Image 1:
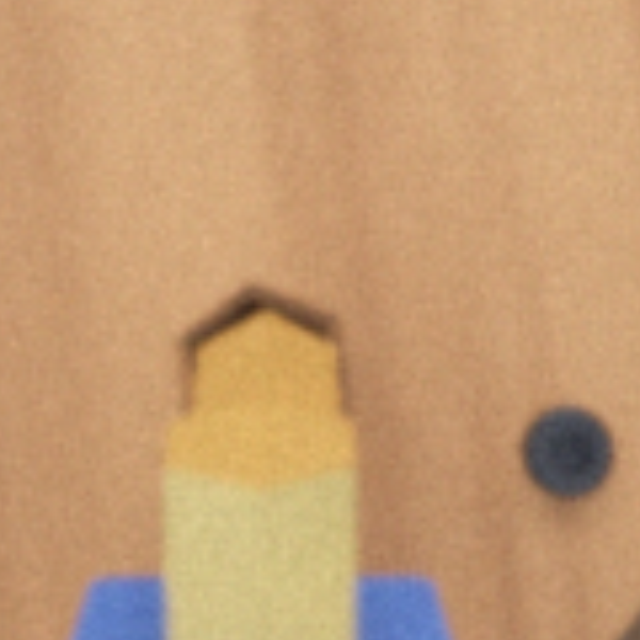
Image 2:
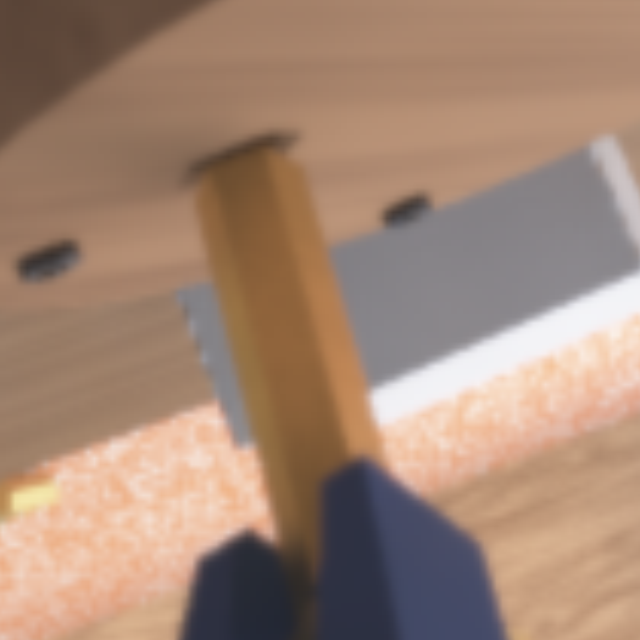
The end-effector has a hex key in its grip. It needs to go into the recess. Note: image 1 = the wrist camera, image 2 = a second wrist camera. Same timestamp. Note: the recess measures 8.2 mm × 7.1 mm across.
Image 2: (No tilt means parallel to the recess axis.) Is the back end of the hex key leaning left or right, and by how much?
Left, 5°
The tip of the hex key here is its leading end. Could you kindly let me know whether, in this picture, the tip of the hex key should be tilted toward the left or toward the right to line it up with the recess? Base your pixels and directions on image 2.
The tip should be tilted toward the left.
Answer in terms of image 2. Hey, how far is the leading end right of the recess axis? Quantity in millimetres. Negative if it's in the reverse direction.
0.0
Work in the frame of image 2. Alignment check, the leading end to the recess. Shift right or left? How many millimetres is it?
0.0 mm
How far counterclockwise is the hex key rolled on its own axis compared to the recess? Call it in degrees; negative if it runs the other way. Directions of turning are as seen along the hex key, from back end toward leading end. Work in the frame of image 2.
-7
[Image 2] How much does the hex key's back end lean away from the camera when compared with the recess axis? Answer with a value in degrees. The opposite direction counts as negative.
-21
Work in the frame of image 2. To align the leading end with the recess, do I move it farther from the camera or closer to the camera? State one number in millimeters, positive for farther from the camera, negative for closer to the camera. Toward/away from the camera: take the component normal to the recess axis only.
0.0
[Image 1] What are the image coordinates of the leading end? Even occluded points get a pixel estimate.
[266, 381]
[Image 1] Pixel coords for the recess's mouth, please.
[264, 378]
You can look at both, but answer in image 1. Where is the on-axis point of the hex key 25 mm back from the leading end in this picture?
[263, 616]
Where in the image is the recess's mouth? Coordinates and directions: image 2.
[240, 159]
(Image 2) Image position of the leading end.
[246, 177]
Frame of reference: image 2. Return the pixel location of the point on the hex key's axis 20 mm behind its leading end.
[315, 434]
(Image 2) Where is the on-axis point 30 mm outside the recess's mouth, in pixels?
[402, 577]
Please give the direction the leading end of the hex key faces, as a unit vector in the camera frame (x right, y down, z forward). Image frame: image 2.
[-0.25, -0.77, 0.59]
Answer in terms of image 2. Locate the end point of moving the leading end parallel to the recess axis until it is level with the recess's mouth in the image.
[239, 159]
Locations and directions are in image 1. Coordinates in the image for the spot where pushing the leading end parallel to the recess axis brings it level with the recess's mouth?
[264, 379]
